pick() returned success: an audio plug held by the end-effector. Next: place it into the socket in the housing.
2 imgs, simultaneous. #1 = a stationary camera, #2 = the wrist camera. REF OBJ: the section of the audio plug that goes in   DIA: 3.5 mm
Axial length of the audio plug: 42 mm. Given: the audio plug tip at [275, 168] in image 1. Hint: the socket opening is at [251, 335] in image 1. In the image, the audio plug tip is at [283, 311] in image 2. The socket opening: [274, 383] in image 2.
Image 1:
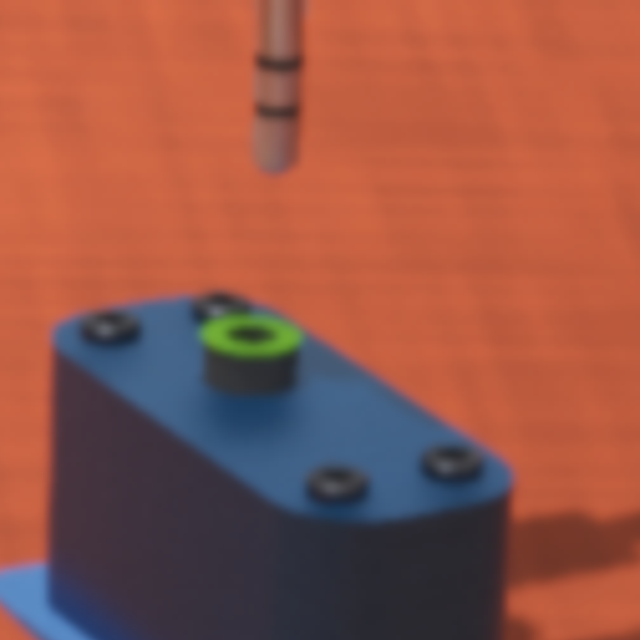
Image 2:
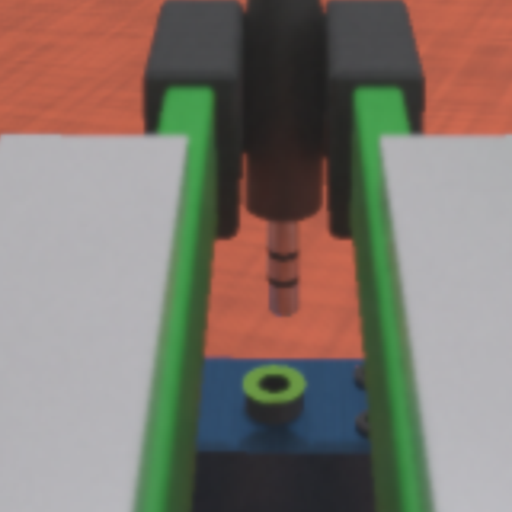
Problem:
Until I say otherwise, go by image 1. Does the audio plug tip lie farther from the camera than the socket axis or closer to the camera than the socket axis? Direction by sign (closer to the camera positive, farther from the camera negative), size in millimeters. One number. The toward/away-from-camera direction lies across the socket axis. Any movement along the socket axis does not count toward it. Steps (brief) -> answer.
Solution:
Image 1: leading end at [275, 168], socket at [251, 335]
Image 2: leading end at [283, 311], socket at [274, 383]
Let g be the gap along the axis, d the offset away from image 1's camera, and s the offset to the right in image 1
s ≈ 1.2 mm
In image 1 it looks 11.9 mm out along the axis: 0.94 g + 0.35 d = 11.9
In image 2 it looks 1.1 mm across the axis (right is positive): 0.85 d - 0.53 s = 1.1
Solving: g = 11.9 mm, d = 2.0 mm
=> -2.0
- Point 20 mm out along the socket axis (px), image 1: [262, 67]
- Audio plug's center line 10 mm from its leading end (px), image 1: [280, 33]
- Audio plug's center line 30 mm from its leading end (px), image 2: [283, 67]
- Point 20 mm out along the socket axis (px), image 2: [273, 240]
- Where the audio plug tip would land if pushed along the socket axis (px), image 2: [283, 394]
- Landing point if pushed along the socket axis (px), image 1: [268, 325]
